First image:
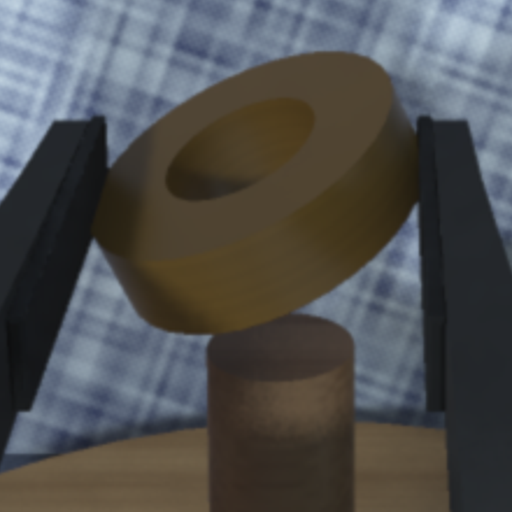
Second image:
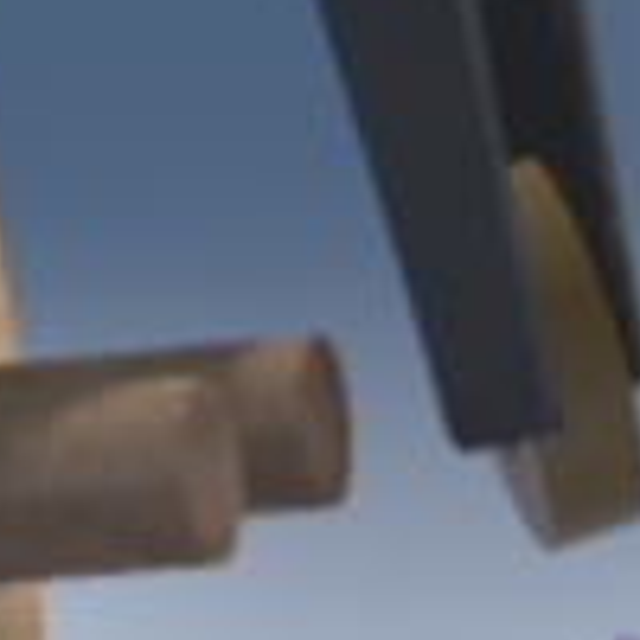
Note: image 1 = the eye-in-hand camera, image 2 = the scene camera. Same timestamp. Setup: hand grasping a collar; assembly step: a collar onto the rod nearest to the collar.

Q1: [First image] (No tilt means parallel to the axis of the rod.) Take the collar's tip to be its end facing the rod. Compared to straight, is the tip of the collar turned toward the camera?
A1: No
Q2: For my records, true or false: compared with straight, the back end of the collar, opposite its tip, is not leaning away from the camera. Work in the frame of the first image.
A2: True
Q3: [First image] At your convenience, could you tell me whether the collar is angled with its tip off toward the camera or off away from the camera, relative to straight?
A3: Away
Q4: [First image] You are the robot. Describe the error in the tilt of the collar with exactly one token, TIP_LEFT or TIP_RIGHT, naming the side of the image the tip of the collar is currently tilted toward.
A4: TIP_RIGHT
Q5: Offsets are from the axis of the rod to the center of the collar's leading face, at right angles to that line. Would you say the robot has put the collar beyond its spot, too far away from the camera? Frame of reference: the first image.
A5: No
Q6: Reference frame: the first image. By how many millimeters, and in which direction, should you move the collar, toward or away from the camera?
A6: 2.7 mm away from the camera
